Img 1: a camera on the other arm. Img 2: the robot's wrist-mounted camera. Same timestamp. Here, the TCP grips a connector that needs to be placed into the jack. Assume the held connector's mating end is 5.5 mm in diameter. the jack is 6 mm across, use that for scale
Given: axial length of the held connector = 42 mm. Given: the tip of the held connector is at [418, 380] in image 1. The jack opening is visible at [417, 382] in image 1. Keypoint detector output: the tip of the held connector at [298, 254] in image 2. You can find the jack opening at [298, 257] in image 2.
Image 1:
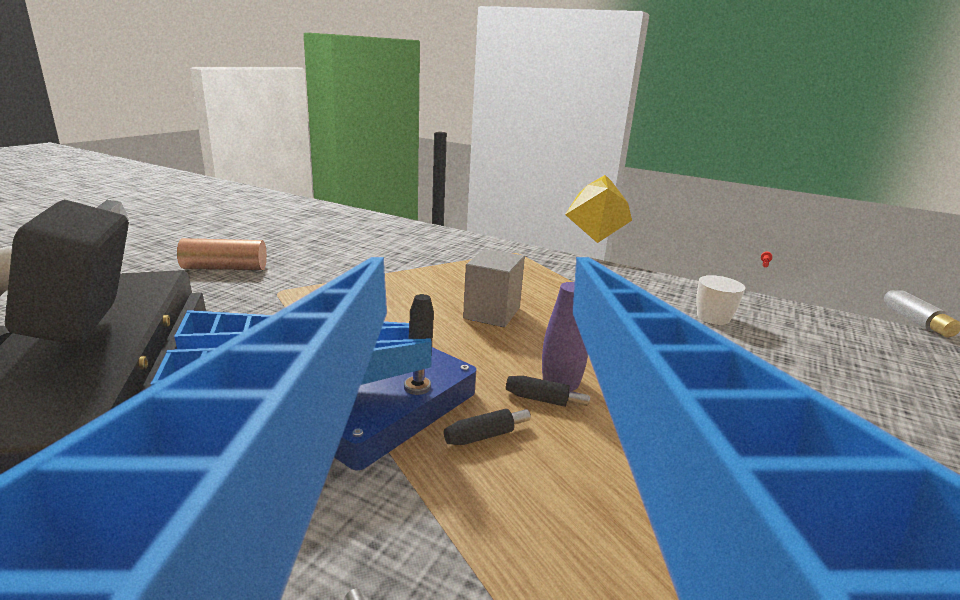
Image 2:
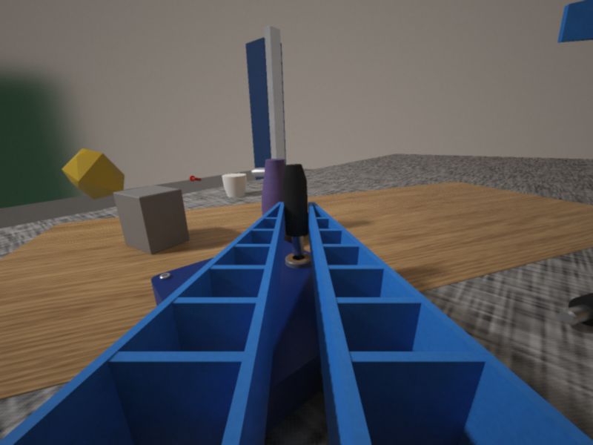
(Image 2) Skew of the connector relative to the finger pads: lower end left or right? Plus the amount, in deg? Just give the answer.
Right, 3°
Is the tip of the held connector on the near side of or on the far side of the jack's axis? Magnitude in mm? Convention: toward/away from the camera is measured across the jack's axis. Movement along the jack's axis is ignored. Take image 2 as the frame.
Far side, 0.5 mm
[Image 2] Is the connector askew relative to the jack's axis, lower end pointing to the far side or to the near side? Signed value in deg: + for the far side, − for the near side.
-2
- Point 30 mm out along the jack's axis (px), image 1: [418, 325]
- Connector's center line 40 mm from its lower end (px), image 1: [422, 301]
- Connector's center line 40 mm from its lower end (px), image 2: [293, 169]
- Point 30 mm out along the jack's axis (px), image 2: [296, 195]
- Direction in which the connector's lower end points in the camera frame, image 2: [0.05, 0.96, 0.29]
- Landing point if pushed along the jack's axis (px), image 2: [298, 257]
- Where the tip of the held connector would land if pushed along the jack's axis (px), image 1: [418, 382]
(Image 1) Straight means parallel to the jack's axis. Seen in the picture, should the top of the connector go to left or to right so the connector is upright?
left
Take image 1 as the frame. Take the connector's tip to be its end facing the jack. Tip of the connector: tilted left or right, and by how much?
Left by 2°
